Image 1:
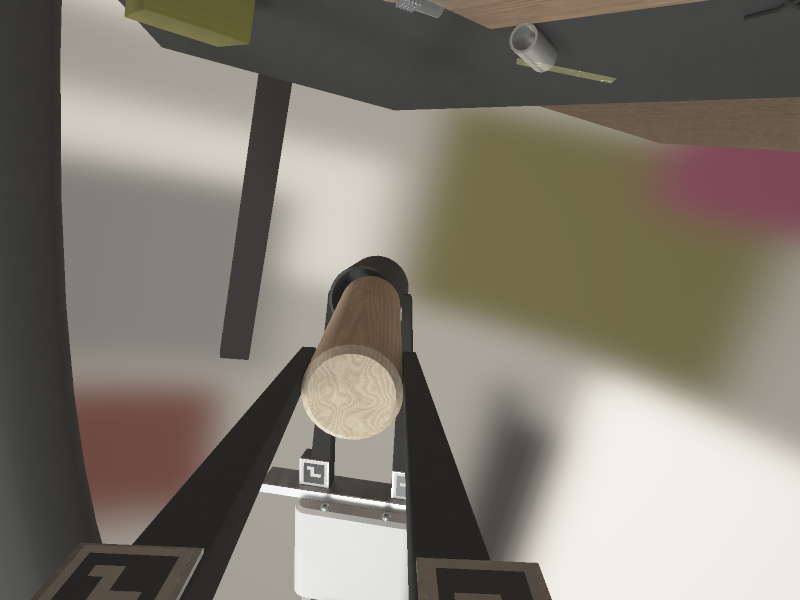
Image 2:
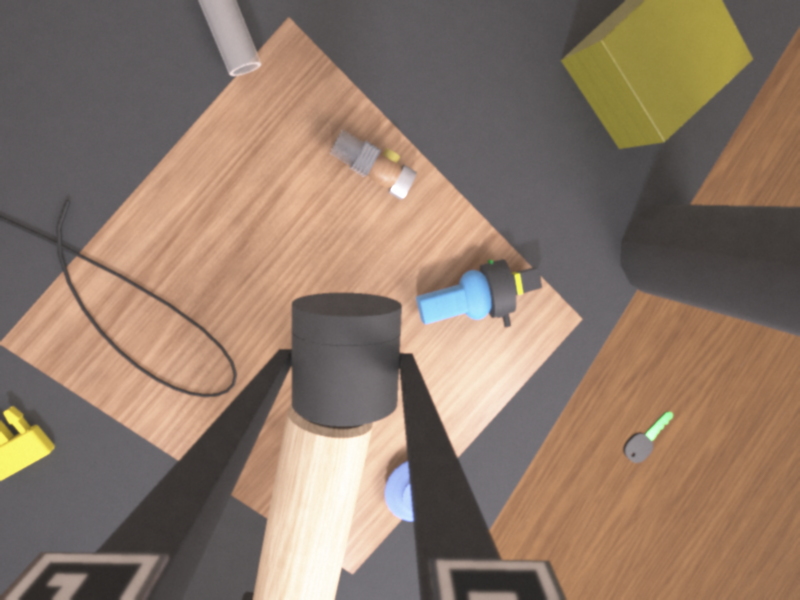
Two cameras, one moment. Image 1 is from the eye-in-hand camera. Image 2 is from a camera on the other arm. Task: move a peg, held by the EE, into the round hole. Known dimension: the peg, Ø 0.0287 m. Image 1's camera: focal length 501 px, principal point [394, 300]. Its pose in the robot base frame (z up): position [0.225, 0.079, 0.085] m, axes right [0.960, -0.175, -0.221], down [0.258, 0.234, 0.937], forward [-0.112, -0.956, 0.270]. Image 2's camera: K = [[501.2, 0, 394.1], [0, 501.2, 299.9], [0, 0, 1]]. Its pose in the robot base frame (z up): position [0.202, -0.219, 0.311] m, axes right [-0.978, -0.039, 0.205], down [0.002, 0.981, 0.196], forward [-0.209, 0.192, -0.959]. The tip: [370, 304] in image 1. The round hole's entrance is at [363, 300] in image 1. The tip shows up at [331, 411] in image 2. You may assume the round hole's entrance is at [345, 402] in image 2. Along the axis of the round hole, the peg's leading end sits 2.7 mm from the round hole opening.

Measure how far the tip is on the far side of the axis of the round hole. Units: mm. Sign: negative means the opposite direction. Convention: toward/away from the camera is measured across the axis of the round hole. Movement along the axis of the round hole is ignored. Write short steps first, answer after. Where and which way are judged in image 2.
Image 2: tip at [331, 411], round hole at [345, 402]
Image 1: tip at [370, 304], round hole at [363, 300]
Let g be the gap along the axis, d the offset away from image 2's camera, and s the offset to the right in image 2
s ≈ -4.4 mm
In image 2 it looks 2.7 mm out along the axis: 0.92 g - 0.4 d - 0.01 s = 2.7
In image 1 it looks 3.8 mm across the axis (down is positive): -0.62 d - 0.79 s = 3.8
Solving: g = 2.7 mm, d = -0.5 mm
Final answer: -0.5
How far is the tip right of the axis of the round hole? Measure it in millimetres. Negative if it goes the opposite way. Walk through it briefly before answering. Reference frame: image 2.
Tip at [331, 411], round hole at [345, 402]
Gap along the axis ≈ 2.7 mm
Pushed straight in, it lands at [331, 403]
Its miss has a component of 13.2 px left
Scale that way ≈ 3.03 px/mm
Offset = 13.2 / 3.03 = 4.4 mm
Final answer: -4.4
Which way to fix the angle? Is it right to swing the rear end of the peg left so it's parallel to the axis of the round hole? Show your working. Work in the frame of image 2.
Tip at [331, 411]
50 mm back along its center line: [305, 540]
If it were straight, that would be at [329, 543]
The difference has a component of 24.1 px left
At about 2.87 px/mm, that's 24.1 / 2.87 = 8.4 mm
Its rear end leans asin(8.4 / 50) = 10° that way, so its tip points right
Final answer: No
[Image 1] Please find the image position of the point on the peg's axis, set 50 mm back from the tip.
[364, 335]
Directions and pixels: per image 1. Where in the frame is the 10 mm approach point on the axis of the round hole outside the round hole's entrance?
[358, 305]
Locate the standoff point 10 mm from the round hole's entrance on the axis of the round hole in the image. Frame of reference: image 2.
[344, 430]
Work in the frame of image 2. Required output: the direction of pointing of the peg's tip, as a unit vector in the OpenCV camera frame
[0.21, -0.96, -0.20]
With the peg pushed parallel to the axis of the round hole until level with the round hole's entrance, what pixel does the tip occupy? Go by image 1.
[371, 303]
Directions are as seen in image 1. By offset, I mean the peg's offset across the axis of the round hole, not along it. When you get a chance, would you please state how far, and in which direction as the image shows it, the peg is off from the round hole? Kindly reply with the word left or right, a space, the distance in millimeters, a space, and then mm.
right 4.3 mm
